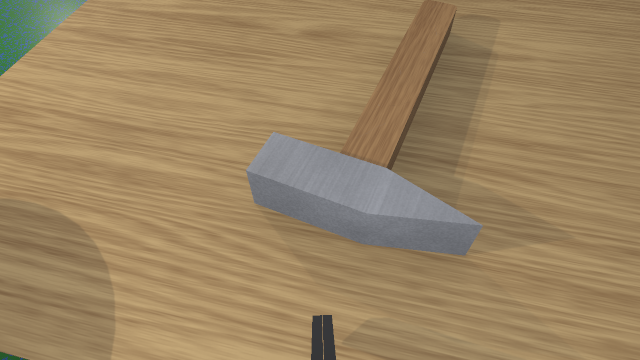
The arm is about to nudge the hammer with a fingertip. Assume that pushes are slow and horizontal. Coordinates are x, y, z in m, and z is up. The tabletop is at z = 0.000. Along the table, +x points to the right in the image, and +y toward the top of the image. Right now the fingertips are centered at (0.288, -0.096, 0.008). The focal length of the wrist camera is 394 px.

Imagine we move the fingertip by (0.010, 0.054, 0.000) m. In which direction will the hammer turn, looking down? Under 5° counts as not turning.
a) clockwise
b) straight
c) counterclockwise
b

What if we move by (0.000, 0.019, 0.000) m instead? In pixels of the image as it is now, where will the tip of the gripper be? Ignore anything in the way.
(322, 277)

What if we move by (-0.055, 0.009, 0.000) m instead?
(170, 304)

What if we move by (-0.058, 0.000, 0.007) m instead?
(149, 322)
